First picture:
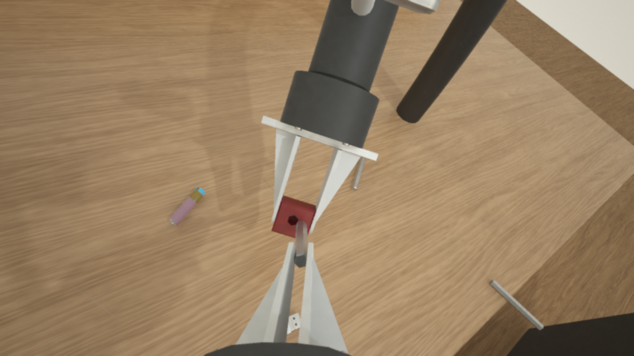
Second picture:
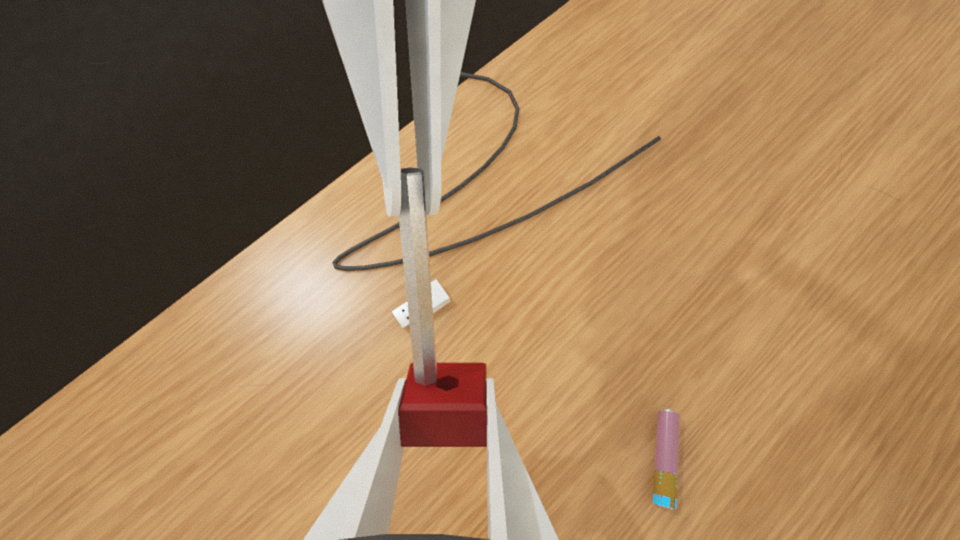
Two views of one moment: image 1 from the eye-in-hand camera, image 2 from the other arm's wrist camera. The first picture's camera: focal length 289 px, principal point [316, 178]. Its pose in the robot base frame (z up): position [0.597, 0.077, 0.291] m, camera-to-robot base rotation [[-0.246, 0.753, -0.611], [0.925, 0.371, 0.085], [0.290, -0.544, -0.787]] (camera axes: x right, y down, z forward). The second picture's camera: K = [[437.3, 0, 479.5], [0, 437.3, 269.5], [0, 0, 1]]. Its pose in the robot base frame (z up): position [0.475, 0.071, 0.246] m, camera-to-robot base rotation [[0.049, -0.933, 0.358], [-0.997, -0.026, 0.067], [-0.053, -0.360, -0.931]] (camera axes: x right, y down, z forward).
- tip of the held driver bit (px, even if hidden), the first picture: [301, 225]
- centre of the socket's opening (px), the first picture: [292, 220]
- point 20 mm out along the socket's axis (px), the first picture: [290, 230]
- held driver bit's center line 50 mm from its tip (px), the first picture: [301, 247]
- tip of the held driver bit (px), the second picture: [426, 378]
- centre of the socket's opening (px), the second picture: [447, 382]
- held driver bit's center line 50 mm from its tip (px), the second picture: [415, 243]
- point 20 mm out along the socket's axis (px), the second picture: [445, 330]
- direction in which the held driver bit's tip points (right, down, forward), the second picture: [0.01, 0.89, 0.45]
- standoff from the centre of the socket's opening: 0.7 mm
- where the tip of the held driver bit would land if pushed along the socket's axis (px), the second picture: [426, 380]
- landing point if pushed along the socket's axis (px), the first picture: [301, 224]
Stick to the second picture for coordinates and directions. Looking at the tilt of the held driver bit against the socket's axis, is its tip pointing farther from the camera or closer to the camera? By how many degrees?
farther, 5.6°
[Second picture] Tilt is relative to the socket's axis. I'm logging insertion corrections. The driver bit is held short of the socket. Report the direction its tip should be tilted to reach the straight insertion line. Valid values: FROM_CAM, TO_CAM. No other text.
TO_CAM
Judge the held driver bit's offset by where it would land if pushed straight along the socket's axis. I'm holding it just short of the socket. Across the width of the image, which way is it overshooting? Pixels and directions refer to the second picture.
To the left.
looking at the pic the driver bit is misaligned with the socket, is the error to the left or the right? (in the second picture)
to the left
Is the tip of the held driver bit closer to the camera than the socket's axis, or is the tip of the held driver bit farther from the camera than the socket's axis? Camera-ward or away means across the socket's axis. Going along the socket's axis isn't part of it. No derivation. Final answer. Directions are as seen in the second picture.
farther
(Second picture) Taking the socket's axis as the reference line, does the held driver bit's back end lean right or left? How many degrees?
left, 1.2°
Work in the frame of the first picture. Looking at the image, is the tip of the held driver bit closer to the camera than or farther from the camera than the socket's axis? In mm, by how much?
farther, 2.5 mm
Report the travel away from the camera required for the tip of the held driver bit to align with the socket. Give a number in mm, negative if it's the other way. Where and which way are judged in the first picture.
-2.5
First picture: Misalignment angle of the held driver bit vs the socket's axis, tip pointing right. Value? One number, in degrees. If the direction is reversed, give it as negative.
-1.4
